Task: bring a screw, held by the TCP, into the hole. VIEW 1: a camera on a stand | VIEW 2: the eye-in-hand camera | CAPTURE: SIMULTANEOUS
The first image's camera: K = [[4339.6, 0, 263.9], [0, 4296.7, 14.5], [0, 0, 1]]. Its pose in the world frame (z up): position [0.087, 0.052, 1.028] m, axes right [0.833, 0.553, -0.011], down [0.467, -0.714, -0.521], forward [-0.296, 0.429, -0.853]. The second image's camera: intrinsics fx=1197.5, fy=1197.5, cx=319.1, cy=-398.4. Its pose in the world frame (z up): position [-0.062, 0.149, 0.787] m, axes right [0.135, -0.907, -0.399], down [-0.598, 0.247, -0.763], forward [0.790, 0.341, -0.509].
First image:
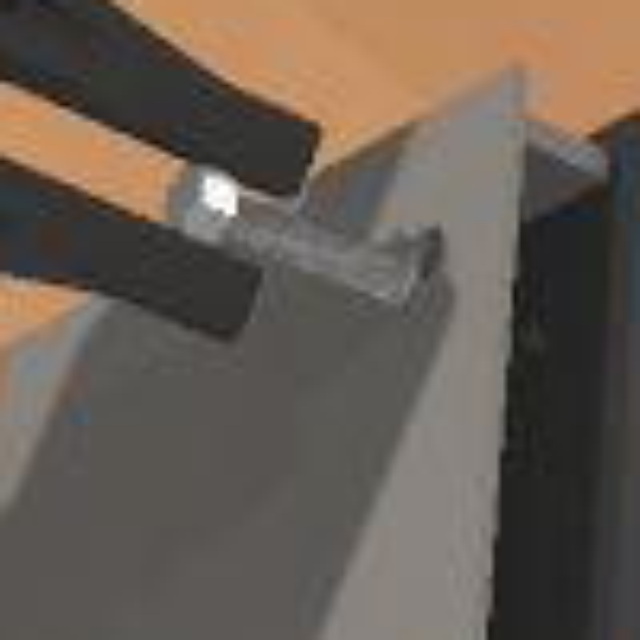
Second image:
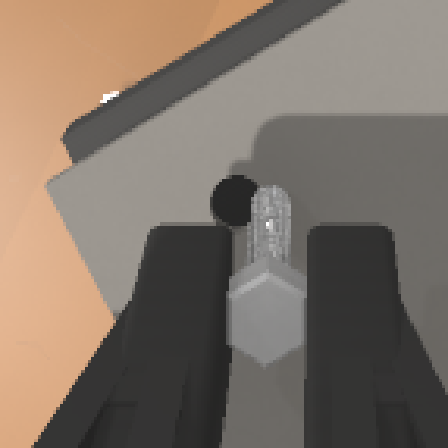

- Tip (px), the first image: (401, 284)
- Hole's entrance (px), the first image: (425, 253)
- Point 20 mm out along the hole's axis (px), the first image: (247, 173)
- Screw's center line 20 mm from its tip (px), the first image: (217, 210)
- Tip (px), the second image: (271, 204)
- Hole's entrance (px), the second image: (236, 204)
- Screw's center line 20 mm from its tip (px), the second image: (267, 299)
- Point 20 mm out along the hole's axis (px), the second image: (220, 290)
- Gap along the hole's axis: 1.2 mm
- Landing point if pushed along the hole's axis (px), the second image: (271, 200)
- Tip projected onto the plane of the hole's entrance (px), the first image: (412, 289)
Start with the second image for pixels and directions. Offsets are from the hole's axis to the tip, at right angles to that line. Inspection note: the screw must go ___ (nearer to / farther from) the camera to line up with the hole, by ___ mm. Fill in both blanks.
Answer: Farther from, 0.9 mm
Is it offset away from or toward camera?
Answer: Toward
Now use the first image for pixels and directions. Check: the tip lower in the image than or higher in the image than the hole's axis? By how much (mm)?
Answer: Lower, 3.4 mm
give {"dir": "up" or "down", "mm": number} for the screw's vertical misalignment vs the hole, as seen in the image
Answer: {"dir": "down", "mm": 3.4}
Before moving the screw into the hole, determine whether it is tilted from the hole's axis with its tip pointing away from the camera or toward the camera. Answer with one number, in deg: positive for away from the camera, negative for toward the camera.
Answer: -1.4
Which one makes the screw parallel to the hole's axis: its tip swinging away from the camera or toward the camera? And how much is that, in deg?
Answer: Away, 1.4°
